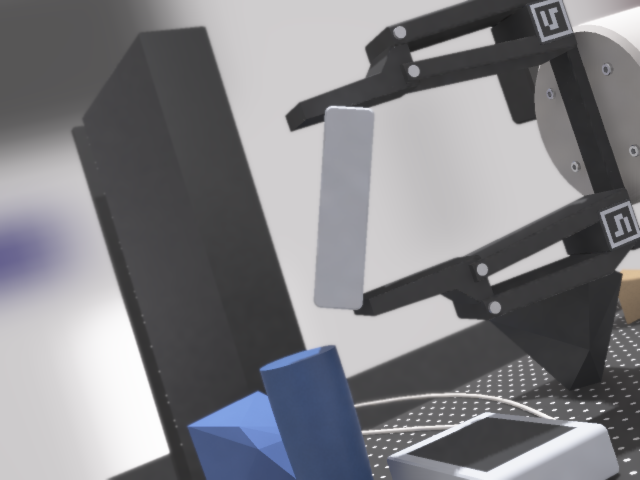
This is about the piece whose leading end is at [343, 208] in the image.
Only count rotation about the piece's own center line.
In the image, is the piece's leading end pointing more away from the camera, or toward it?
toward
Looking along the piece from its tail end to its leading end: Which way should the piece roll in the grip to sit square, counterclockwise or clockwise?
clockwise
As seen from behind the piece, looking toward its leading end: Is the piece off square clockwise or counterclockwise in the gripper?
counterclockwise
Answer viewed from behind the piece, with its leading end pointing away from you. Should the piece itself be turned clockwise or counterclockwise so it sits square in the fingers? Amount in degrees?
clockwise, 23°
